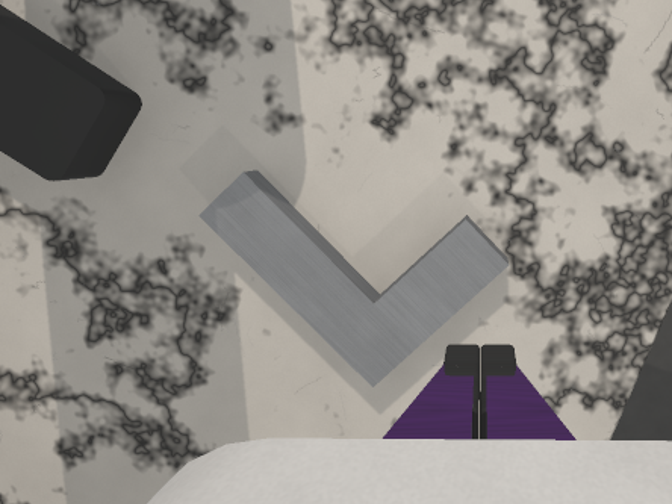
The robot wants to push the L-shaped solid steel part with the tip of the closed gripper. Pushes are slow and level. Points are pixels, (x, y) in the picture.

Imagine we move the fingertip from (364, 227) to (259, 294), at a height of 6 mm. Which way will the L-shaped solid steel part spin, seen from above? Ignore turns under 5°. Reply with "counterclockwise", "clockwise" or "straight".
counterclockwise
